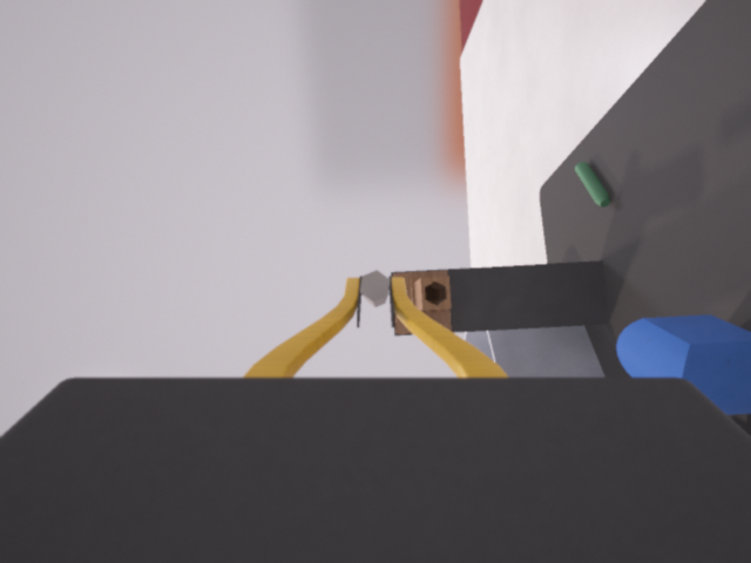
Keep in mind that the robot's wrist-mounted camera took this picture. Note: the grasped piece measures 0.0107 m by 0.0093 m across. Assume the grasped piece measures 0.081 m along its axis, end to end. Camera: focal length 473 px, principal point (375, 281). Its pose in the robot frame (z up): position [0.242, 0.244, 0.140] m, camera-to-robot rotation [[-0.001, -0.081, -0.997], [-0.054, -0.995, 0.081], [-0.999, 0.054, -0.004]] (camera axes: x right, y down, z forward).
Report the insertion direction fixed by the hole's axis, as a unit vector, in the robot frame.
[-1.00, 0.01, 0.00]

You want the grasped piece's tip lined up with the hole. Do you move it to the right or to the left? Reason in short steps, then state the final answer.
Tip at (376, 297), hole at (435, 293)
Gap along the axis ≈ 2.4 mm
Pushed straight in, it lands at (376, 297)
Its miss has a component of 59.1 px to the left
Scale that way ≈ 1.98 px/mm
Offset = 59.1 / 1.98 = 29.8 mm
=> right

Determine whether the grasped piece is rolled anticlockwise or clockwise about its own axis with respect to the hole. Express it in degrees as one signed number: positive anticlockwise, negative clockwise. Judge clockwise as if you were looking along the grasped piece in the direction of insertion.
-10

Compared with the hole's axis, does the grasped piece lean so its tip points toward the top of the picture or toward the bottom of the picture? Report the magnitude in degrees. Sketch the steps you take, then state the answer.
Tip at (376, 297)
50 mm back along its center line: (375, 291)
If it were straight, that would be at (377, 292)
The difference has a component of 1.5 px toward the top of the picture
At about 2.53 px/mm, that's 1.5 / 2.53 = 0.6 mm
Its tail end leans asin(0.6 / 50) = 1° that way, so its tip points toward the bottom of the picture
=> 1° down

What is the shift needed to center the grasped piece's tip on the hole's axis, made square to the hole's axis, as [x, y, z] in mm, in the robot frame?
[0.0, 0.4, -29.9]

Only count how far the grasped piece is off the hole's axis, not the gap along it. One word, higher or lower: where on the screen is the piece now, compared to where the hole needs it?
lower

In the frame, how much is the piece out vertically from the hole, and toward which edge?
2.0 mm, toward the bottom edge
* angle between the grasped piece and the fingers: 26°
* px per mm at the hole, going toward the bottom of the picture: 2.0
